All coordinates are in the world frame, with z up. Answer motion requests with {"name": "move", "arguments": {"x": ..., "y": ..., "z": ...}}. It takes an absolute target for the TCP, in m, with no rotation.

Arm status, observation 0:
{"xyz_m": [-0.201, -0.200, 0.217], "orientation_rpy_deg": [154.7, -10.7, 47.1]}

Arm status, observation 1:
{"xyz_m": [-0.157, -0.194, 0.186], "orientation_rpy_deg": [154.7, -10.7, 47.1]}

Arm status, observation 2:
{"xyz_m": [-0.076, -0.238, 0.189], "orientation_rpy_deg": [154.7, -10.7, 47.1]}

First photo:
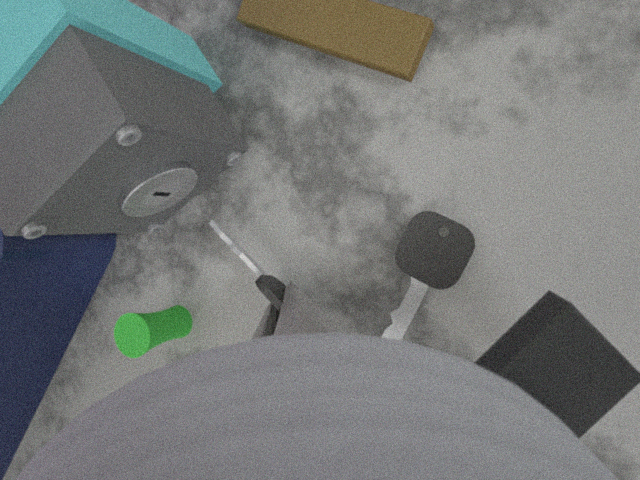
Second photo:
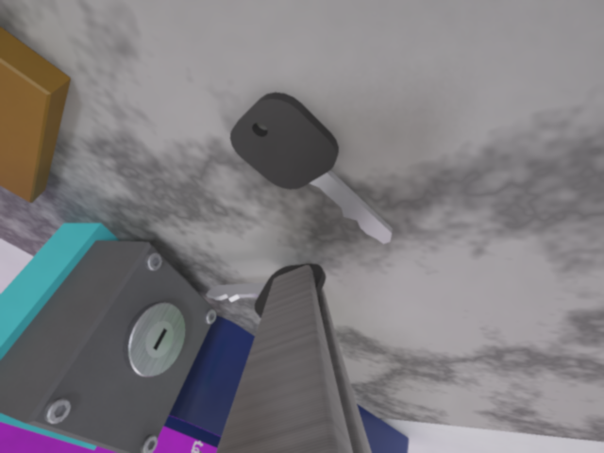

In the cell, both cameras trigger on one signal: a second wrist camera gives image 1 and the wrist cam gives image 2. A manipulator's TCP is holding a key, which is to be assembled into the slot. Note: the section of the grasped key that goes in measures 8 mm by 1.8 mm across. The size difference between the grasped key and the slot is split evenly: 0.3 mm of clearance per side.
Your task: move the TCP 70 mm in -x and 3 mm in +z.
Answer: {"name": "move", "arguments": {"x": -0.146, "y": -0.238, "z": 0.192}}

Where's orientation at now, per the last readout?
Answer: [154.7, -10.7, 47.1]

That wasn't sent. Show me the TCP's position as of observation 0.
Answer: [-0.201, -0.200, 0.217]
